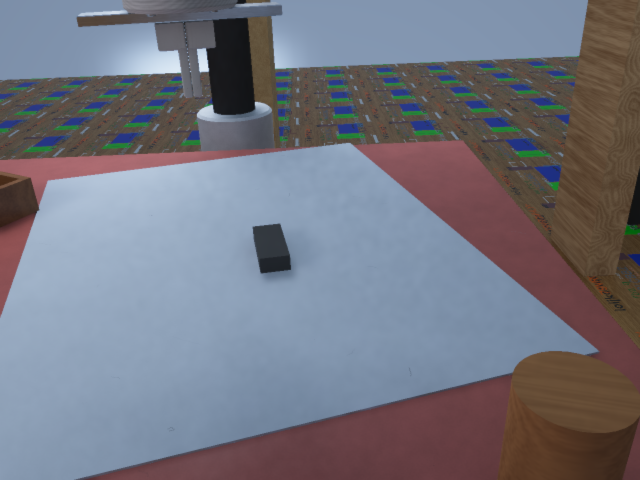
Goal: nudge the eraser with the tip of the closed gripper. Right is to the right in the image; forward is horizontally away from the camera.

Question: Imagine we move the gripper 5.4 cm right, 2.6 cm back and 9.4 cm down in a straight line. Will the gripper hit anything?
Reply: No.
